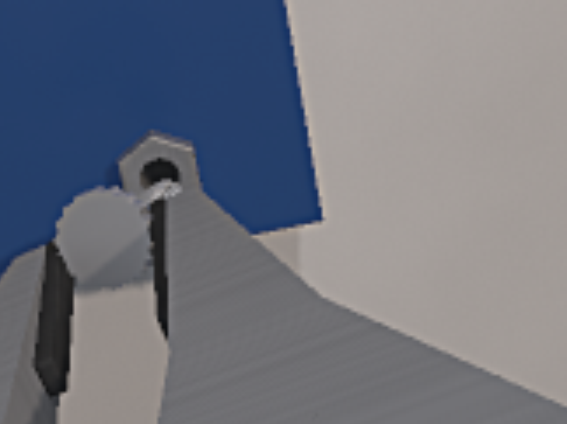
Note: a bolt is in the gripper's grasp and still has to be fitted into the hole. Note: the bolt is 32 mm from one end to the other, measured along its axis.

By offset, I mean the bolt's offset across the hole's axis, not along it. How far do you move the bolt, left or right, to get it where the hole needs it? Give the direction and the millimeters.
1 mm left
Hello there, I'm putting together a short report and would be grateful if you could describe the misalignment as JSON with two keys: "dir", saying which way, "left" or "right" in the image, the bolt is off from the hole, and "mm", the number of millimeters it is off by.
{"dir": "right", "mm": 1}
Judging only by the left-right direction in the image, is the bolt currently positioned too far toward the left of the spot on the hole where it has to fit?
No
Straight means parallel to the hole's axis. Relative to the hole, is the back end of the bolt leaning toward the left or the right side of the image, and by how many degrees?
Toward the left side, 15 degrees
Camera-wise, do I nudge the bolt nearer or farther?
farther
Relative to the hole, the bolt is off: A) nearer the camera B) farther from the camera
A
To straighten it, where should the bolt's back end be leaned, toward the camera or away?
It should be leaned away from the camera.
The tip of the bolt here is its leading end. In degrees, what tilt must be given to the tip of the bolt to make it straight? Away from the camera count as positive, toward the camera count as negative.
-12°
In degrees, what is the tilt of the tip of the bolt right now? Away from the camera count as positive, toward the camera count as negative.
+12°
